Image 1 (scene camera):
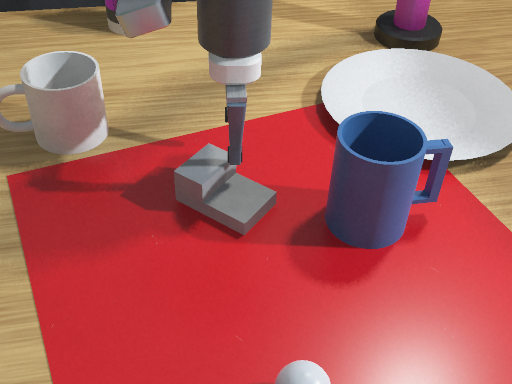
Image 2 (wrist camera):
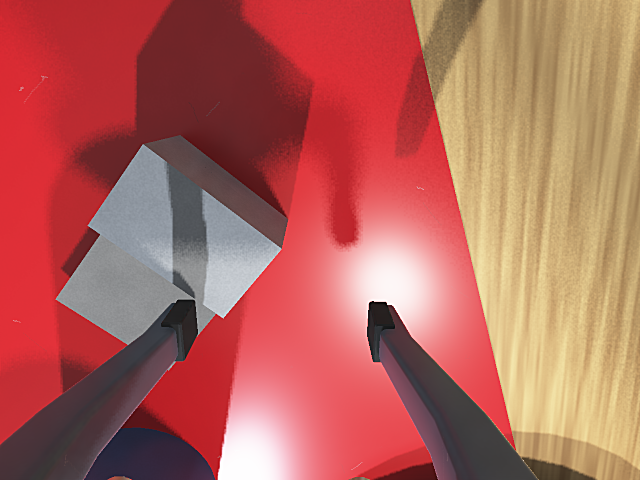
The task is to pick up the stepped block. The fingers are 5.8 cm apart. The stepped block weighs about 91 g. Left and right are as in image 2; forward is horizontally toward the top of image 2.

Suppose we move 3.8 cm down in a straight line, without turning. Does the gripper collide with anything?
Yes
